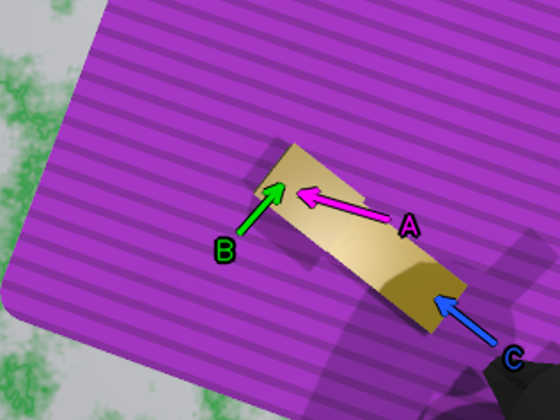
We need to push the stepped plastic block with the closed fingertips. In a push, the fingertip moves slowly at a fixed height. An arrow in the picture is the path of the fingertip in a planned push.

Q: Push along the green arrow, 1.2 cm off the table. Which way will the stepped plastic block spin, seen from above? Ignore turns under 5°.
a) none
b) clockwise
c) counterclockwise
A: b
